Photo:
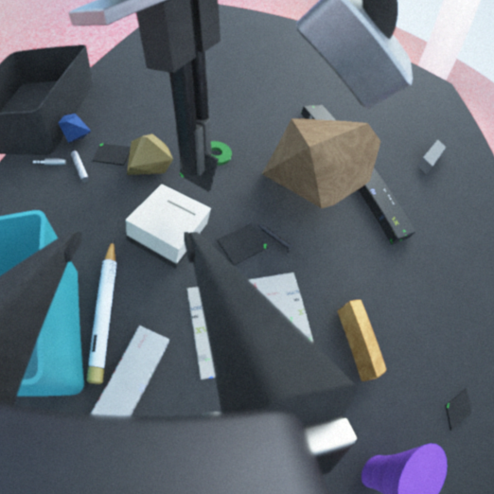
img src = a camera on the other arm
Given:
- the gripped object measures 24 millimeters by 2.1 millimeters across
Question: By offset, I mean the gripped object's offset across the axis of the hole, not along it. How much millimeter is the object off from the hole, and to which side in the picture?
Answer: 6.7 mm to the right
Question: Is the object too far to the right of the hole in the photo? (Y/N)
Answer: Y
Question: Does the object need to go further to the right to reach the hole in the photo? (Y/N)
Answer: N
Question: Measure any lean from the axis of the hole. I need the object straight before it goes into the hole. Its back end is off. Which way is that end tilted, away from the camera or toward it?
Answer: Toward the camera.
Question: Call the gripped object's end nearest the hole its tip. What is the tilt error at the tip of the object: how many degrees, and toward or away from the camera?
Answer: 10° away from the camera
